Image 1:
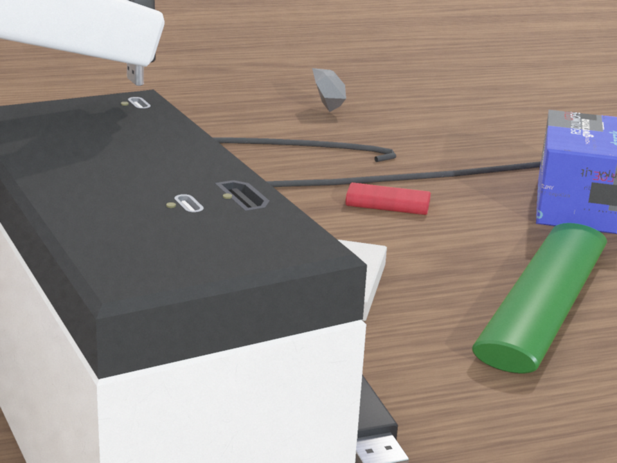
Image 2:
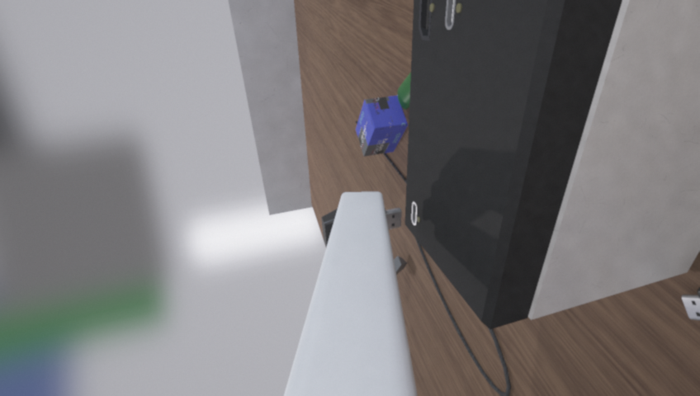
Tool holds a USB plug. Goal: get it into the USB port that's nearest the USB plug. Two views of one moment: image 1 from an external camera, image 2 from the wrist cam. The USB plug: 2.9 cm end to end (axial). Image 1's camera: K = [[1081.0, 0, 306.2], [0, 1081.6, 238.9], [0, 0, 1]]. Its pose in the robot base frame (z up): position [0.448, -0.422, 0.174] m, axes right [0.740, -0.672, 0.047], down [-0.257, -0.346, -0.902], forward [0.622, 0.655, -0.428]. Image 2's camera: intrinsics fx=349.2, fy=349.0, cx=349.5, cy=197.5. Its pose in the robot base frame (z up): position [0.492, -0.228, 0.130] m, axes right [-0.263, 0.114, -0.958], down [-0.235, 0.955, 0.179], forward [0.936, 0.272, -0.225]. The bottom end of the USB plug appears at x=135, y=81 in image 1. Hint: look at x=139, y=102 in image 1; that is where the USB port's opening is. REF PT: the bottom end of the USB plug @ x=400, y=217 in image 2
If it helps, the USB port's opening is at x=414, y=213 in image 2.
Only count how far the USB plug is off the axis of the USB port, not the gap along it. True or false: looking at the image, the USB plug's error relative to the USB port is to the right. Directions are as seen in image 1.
False
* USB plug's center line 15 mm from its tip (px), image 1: x=134, y=26
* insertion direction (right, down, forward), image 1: [-0.05, 0.90, 0.43]
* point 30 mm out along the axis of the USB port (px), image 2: x=337, y=229
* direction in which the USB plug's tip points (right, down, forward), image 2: [0.96, -0.18, 0.22]
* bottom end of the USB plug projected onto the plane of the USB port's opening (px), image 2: x=415, y=214
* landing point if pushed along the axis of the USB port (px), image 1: x=135, y=103
